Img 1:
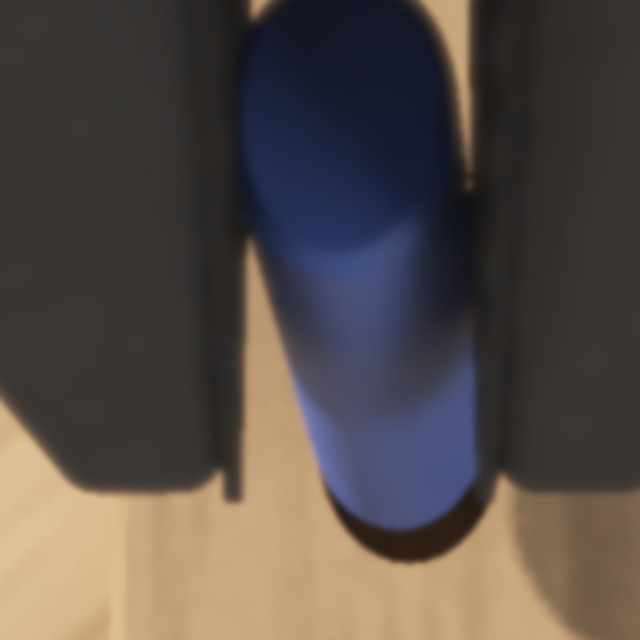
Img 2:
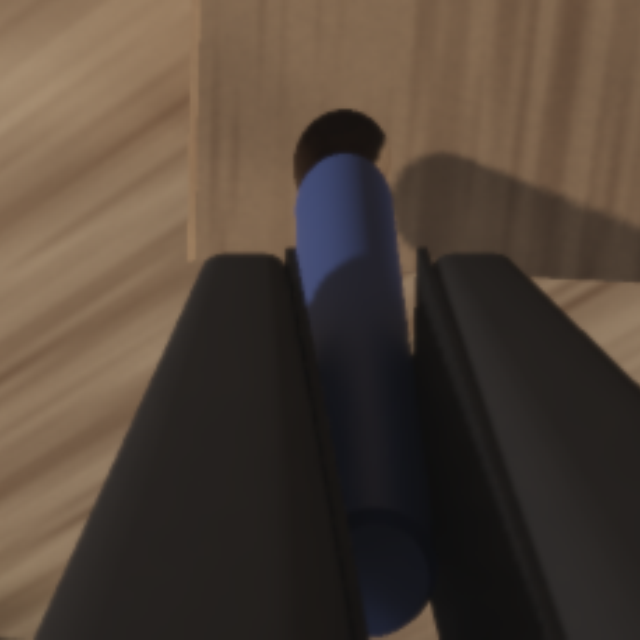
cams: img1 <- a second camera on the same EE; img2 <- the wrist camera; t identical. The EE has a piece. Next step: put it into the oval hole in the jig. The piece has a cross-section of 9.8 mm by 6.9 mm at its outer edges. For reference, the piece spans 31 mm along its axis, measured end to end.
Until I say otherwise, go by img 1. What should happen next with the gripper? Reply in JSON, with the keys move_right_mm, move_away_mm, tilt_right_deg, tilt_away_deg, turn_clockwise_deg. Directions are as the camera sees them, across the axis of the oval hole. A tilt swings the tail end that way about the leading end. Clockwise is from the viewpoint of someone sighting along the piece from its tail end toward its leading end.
{"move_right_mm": 0.1, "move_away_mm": 0.0, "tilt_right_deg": 0, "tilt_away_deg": 0, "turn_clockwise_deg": 0}

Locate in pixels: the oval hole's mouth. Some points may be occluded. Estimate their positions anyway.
x=410, y=433

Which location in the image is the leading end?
x=400, y=403

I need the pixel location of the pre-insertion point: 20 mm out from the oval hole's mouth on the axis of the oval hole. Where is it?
x=375, y=273

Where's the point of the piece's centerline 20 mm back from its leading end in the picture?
x=365, y=233

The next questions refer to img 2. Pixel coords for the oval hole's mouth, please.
x=342, y=165

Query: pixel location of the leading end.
x=343, y=204

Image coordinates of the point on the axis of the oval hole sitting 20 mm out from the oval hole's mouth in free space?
x=357, y=365

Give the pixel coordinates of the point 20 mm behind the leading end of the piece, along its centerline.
x=360, y=420

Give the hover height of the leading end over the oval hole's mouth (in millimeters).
4

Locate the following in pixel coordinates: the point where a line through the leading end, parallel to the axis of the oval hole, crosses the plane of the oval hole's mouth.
x=340, y=166

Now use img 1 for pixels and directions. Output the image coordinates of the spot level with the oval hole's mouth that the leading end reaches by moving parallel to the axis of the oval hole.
x=407, y=434
